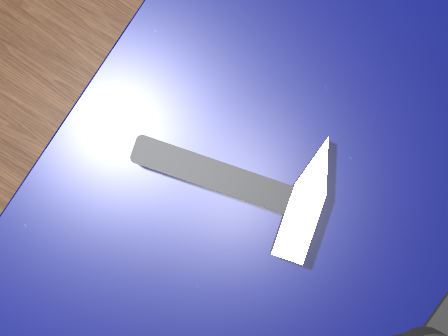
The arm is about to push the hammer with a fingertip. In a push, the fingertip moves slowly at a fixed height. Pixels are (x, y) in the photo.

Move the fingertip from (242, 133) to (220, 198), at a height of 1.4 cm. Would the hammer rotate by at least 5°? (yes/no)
yes
